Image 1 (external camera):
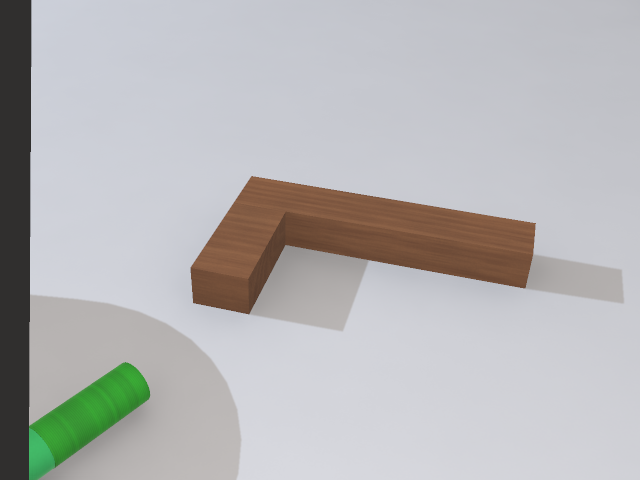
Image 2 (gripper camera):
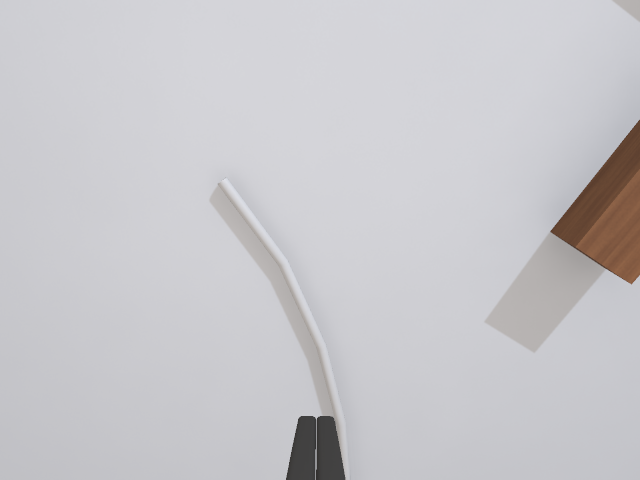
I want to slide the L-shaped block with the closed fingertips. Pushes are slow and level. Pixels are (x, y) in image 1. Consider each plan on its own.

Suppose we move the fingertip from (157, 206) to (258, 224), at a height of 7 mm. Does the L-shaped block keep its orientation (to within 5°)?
Yes

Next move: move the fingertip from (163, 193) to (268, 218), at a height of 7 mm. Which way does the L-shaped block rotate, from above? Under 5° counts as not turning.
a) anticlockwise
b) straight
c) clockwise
b

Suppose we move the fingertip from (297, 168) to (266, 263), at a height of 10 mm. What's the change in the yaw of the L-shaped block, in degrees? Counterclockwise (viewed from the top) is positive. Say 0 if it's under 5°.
38

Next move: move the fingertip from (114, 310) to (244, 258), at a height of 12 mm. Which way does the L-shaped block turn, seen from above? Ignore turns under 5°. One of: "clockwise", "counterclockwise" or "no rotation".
no rotation

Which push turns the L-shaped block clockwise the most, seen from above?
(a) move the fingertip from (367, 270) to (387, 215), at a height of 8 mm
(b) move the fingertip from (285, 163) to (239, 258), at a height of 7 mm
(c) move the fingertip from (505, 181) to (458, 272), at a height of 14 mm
(c)
